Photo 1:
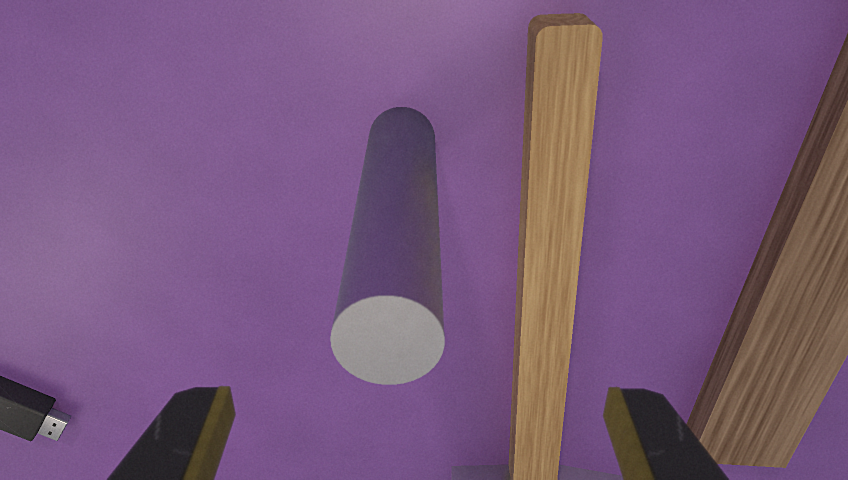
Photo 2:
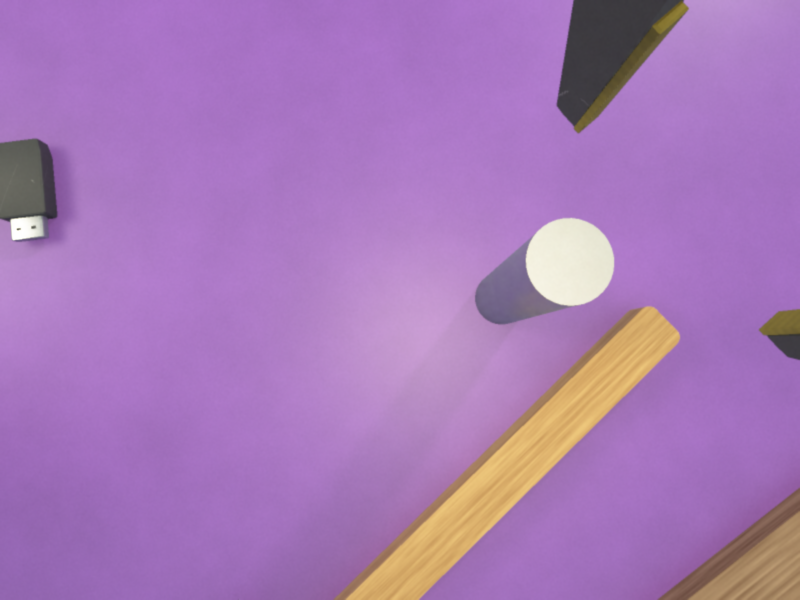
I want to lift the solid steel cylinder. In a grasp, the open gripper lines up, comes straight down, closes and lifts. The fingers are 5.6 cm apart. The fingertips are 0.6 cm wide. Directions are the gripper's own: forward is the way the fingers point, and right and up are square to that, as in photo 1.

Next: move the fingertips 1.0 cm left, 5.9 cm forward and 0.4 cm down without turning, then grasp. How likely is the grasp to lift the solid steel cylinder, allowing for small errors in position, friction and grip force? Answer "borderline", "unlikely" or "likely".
unlikely

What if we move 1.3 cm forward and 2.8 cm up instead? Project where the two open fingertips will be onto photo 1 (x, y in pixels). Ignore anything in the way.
(229, 193) and (610, 194)

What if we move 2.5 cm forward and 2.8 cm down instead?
(285, 413) and (556, 414)

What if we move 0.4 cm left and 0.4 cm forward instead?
(216, 382) and (575, 383)

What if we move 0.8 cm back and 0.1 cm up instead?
(217, 434) and (620, 435)
